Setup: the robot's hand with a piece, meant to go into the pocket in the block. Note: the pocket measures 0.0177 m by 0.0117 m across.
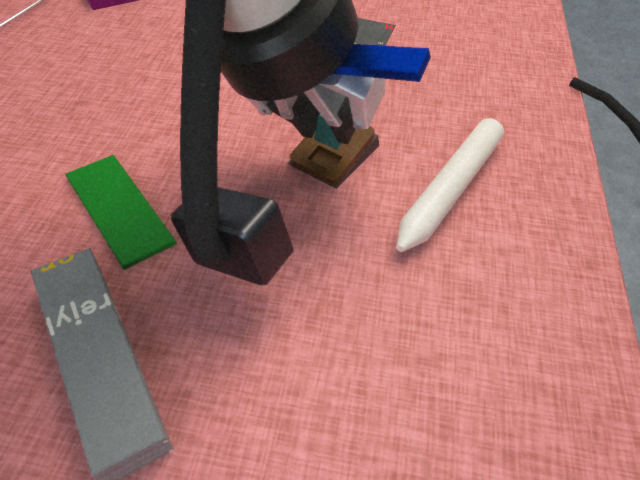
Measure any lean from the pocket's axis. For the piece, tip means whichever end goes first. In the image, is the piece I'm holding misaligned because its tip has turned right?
No

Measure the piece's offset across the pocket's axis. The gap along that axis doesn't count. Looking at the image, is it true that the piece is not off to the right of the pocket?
No

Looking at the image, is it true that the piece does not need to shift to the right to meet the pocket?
Yes

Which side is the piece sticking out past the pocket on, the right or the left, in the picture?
right

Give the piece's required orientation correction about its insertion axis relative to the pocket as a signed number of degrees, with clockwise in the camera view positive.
10°

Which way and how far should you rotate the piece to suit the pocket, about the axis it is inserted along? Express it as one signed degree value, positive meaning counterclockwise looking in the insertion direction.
-10°

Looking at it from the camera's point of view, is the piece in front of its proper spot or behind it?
behind
